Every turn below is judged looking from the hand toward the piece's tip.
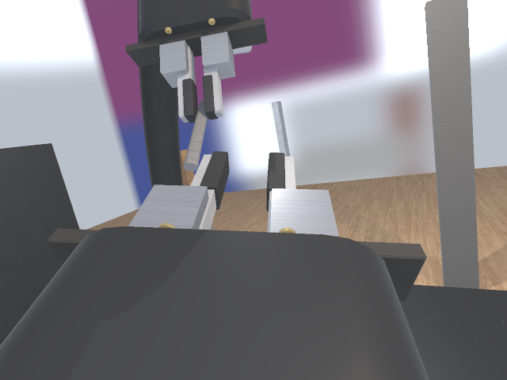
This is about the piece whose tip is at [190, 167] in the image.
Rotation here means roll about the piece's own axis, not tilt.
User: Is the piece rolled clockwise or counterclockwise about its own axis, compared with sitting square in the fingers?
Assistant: counterclockwise
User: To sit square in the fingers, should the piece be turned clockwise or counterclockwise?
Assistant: clockwise
